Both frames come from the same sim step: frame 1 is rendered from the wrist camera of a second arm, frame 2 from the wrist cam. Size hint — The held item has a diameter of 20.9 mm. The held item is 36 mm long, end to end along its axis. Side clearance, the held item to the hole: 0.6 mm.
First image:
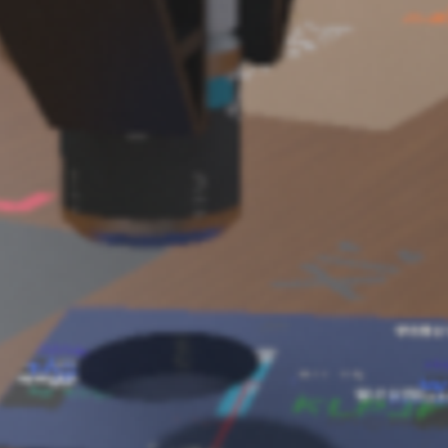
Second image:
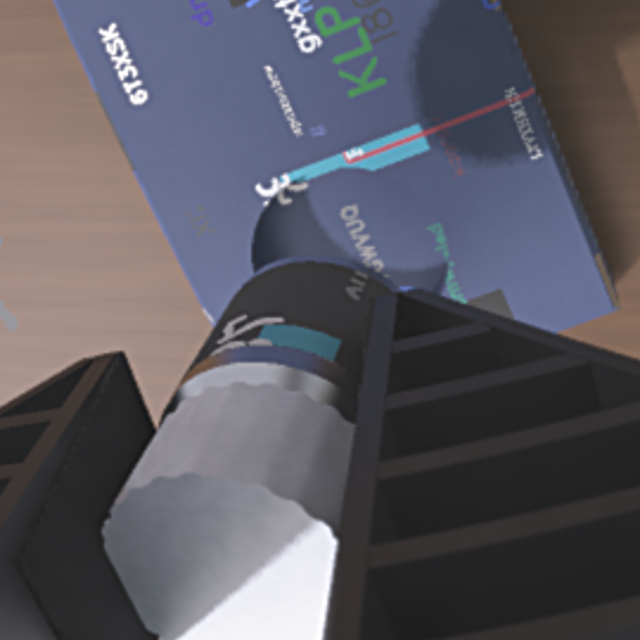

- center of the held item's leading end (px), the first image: (152, 231)
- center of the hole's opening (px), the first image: (167, 365)
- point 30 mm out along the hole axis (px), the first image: (154, 118)
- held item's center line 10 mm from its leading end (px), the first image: (150, 145)
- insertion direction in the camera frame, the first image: [0.09, 0.95, 0.29]
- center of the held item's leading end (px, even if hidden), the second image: (332, 341)
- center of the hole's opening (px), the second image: (349, 260)
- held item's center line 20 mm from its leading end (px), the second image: (281, 458)
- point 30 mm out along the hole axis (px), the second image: (316, 401)
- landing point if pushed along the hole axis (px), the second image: (348, 271)
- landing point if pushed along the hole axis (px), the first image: (159, 362)
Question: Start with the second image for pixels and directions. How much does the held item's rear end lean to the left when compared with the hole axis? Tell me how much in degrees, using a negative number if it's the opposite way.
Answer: 5
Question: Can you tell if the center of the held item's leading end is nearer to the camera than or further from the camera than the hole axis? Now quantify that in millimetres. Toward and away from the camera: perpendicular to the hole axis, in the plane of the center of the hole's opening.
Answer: 1 mm further
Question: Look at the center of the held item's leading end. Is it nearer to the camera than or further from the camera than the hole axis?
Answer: further
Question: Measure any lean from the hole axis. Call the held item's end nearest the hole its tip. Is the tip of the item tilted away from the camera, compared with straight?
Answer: No
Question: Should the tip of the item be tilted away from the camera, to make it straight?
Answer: Yes
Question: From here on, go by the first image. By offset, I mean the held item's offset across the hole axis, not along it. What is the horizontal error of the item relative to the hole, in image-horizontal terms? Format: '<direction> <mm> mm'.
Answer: left 1 mm
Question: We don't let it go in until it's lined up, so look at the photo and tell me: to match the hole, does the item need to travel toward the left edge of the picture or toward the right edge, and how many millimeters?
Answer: Toward the right edge, 1 mm
